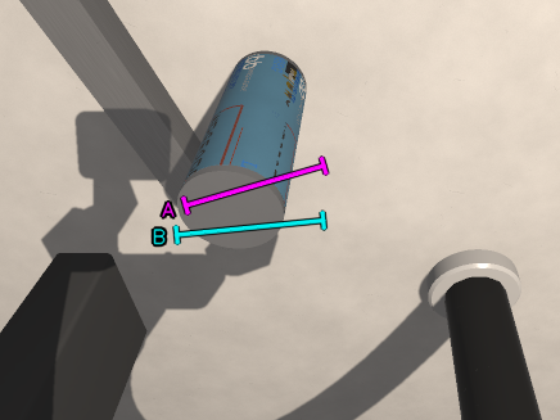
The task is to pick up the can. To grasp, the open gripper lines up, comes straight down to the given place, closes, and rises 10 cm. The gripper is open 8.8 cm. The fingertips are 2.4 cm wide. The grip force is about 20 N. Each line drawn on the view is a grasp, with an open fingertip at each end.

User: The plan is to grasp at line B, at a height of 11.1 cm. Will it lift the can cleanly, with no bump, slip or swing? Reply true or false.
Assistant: false
